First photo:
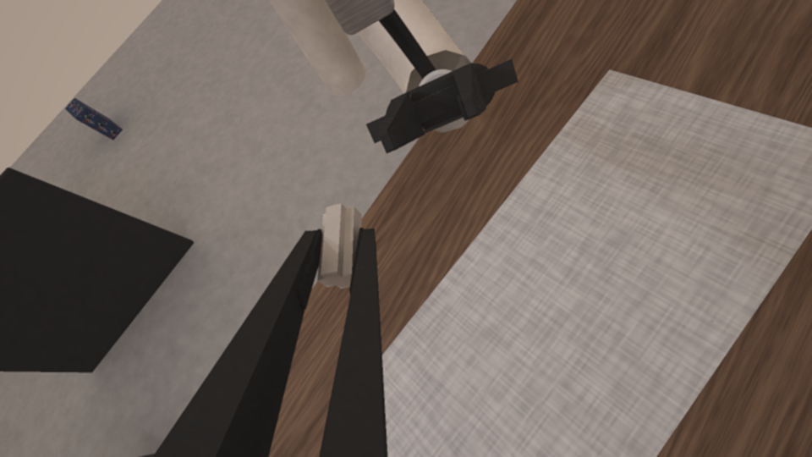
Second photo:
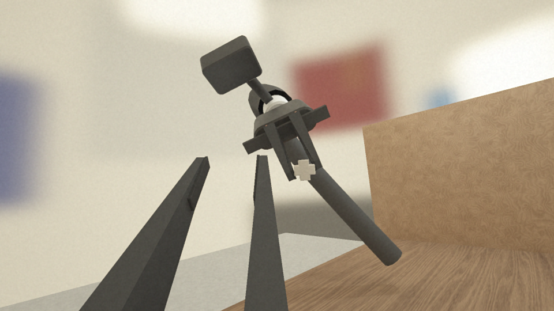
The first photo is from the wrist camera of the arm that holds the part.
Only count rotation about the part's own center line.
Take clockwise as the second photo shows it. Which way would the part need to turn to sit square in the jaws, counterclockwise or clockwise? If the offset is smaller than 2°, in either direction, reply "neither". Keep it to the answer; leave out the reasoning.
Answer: counterclockwise
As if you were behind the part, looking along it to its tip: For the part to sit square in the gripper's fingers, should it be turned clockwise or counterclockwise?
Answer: clockwise
